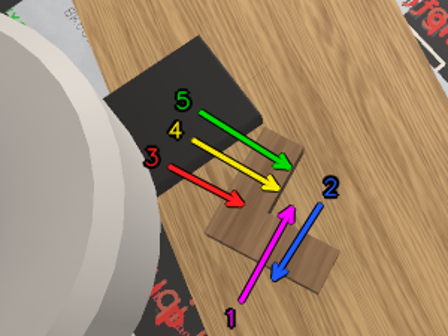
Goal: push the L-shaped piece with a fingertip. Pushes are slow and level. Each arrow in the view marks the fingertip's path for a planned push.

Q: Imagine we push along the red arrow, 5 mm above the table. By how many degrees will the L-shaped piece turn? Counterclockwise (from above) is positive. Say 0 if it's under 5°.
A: 0
